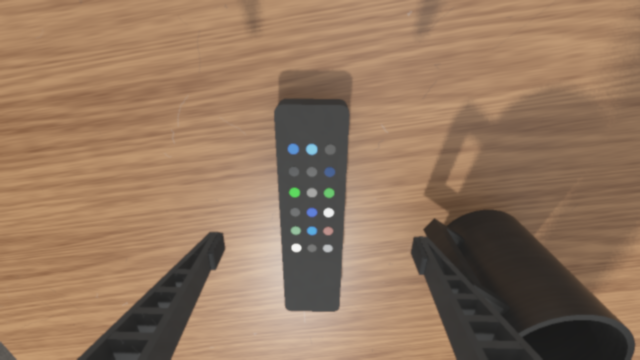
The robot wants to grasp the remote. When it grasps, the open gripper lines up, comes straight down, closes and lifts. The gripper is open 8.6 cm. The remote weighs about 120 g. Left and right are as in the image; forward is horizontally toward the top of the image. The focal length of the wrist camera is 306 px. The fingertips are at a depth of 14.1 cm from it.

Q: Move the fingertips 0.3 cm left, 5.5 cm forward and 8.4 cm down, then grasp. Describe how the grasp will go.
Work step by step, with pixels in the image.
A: Open fingertips: (246, 86) and (383, 89)
Their height above the table: 0.8 cm
Way in: clear.
Between the pads: nothing. They close 0.3 cm to the side of it.
Answer: The fingers miss it, and close on air.
